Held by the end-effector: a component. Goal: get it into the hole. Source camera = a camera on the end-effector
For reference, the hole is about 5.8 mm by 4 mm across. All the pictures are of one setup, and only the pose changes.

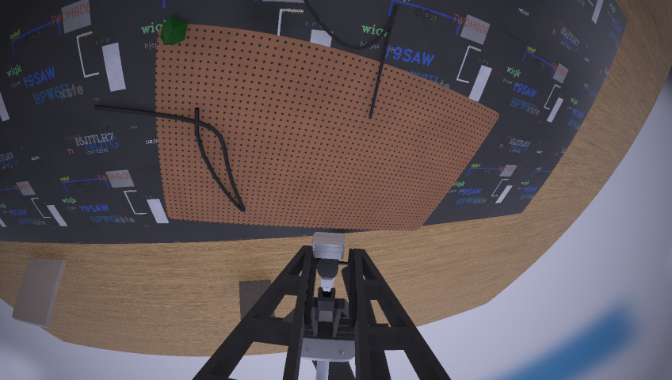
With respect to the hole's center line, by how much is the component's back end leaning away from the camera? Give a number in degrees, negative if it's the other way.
0.0
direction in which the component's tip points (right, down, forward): [-0.04, 0.63, 0.78]

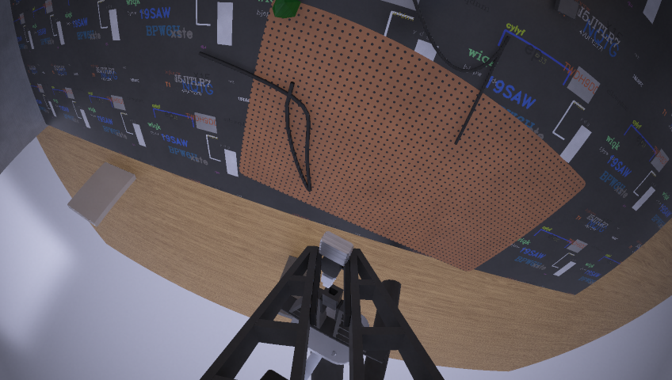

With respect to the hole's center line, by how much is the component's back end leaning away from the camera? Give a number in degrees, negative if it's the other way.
-3.3
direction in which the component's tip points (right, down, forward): [-0.10, 0.57, 0.82]

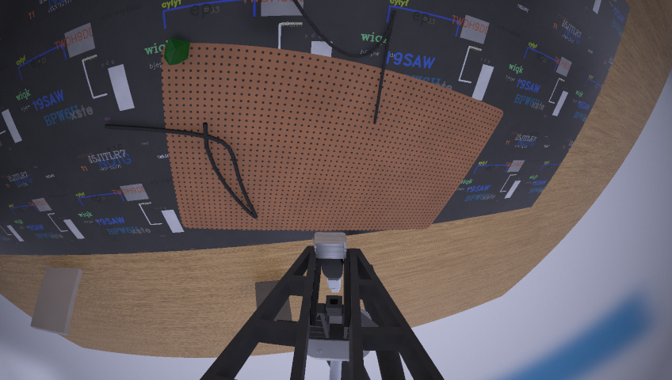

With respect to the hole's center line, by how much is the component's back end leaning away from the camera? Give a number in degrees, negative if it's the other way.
+1.6
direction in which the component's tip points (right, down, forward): [0.04, 0.64, 0.77]
